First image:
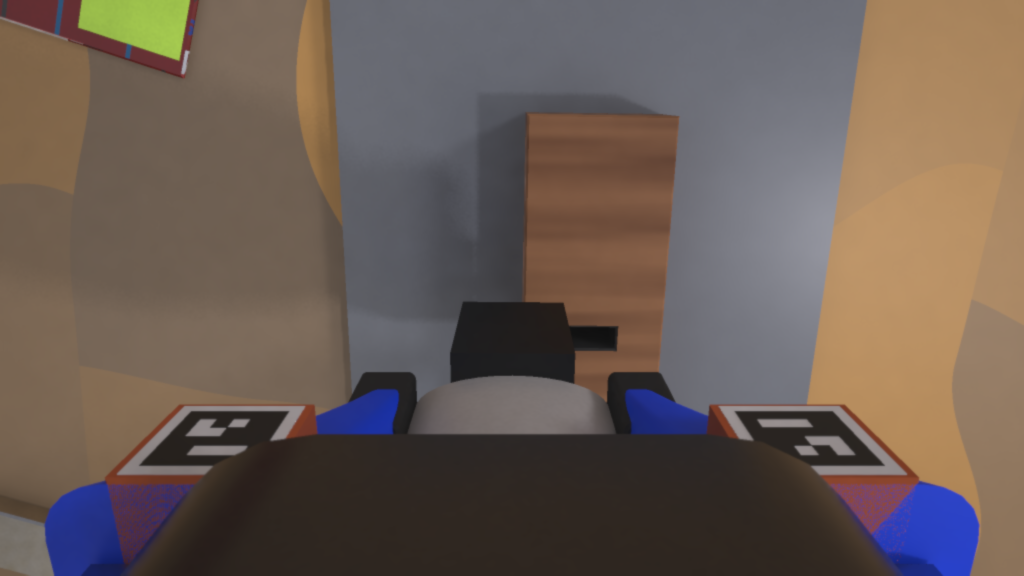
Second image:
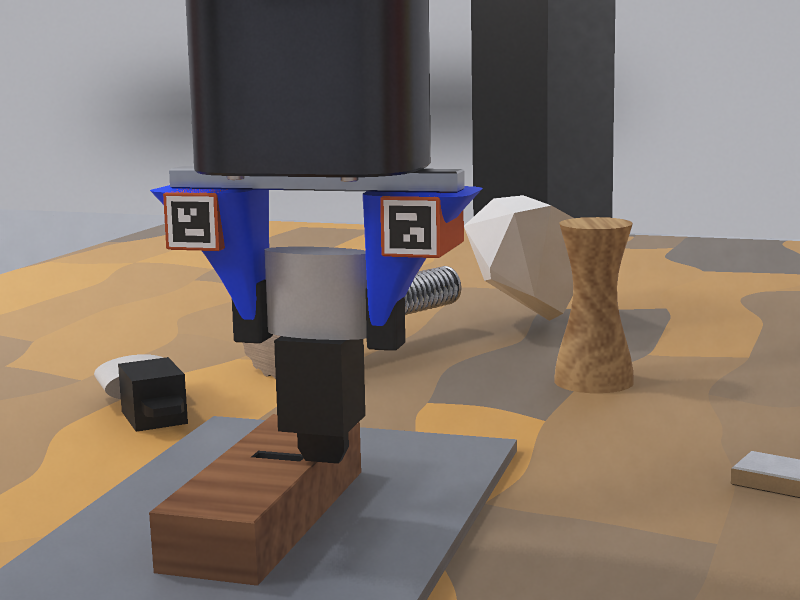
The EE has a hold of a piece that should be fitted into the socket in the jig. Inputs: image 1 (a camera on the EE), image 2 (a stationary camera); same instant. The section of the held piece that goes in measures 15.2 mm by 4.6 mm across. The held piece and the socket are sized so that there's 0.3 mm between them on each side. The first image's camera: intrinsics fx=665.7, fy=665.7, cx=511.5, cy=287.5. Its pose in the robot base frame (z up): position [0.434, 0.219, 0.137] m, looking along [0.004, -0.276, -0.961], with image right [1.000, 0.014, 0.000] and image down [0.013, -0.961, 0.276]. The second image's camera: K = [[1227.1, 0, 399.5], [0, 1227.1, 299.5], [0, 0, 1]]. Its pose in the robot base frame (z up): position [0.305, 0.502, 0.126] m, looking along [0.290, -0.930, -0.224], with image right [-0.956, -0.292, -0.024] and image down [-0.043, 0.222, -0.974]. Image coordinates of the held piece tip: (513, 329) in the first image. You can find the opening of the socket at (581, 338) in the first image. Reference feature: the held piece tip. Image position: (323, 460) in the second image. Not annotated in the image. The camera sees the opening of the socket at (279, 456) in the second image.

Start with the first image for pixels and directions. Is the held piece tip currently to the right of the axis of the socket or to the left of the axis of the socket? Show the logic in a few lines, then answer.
Tip at (513, 329), socket at (581, 338)
Gap along the axis ≈ 0.7 mm
Pushed straight in, it lands at (513, 328)
Its miss has a component of 66.1 px left
Scale that way ≈ 4.33 px/mm
Offset = 66.1 / 4.33 = 15.3 mm
Answer: left
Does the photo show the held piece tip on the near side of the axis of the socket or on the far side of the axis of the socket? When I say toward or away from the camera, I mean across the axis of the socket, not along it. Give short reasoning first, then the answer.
The first image: tip at (513, 329), socket at (581, 338)
The second image: tip at (323, 460), socket at (279, 456)
Let g be the gap along the axis, d the offset away from the first image's camera, and s the offset to the right in the first image
s ≈ -15.3 mm
In the first image it looks -6.2 mm out along the axis: 0.36 g + 0.92 d + 0.13 s = -6.2
In the second image it looks -2.2 mm out along the axis: 0.94 g + 0.33 d + 0.08 s = -2.2
Solving: g = 0.7 mm, d = -4.8 mm
Answer: near side
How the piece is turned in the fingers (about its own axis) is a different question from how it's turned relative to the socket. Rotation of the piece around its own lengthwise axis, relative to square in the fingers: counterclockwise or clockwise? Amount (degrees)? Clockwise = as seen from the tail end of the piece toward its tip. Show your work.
Across its tip, its midline runs from (489, 329) to (536, 329)
Square in the fingers, that would run from (489, 329) to (536, 329)
So it's rolled about 0°
Answer: 0°
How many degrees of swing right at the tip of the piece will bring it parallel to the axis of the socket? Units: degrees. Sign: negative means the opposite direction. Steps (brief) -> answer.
Tip at (513, 329)
30 mm back along its center line: (512, 384)
If it were straight, that would be at (513, 383)
The difference has a component of 1.0 px left
At about 5.36 px/mm, that's 1.0 / 5.36 = 0.2 mm
Its tail end leans asin(0.2 / 30) = 0° that way
Answer: 0
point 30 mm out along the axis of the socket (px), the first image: (597, 393)
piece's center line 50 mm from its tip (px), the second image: (318, 302)
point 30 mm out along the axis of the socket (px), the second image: (274, 364)
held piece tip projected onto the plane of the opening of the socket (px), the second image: (323, 462)
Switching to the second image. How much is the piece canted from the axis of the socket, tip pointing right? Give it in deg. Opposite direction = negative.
0
